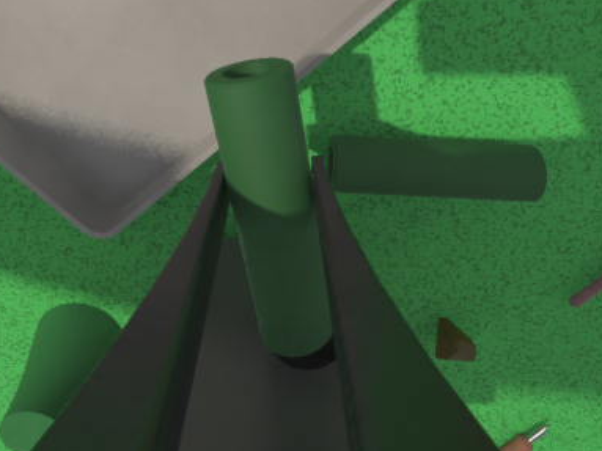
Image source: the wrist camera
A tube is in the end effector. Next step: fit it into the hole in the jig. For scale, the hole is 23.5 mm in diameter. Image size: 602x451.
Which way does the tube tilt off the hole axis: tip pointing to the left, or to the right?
Right

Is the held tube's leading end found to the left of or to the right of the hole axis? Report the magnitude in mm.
Left, 2.8 mm

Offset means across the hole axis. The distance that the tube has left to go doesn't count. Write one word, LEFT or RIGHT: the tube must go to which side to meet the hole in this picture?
RIGHT

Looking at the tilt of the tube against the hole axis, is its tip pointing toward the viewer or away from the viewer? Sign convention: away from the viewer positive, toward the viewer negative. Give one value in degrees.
-1.2

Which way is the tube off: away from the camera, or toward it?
toward
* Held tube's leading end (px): (297, 323)
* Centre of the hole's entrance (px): (308, 333)
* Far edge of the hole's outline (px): (304, 303)
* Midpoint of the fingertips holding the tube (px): (270, 173)
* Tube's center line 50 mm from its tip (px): (267, 168)
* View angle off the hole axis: 42.2°
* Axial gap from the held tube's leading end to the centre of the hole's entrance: 8.2 mm
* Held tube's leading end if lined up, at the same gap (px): (306, 312)
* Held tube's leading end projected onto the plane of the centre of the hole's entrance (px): (299, 345)
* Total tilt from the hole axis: 4.4°
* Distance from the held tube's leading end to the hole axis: 4.6 mm
